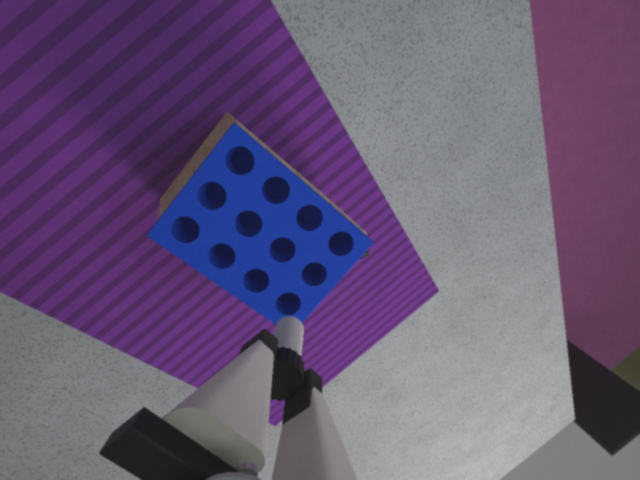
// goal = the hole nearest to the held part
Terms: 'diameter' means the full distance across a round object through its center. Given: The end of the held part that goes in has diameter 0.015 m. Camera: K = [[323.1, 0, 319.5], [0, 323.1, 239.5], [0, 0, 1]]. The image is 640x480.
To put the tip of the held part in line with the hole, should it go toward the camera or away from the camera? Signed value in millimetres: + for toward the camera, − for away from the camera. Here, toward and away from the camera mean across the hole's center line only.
-1.5
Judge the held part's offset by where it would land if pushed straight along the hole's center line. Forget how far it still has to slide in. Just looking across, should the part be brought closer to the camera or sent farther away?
farther away
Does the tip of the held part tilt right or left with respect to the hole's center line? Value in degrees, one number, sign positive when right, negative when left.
6
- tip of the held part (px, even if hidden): [289, 328]
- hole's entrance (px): [288, 303]
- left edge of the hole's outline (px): [275, 304]
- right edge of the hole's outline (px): [300, 303]
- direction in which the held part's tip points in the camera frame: [0.00, -0.22, 0.98]
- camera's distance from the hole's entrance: 20.7 cm
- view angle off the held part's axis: 28°
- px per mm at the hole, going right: 1.6
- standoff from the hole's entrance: 32.0 mm
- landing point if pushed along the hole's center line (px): [288, 301]
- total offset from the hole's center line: 1.5 mm
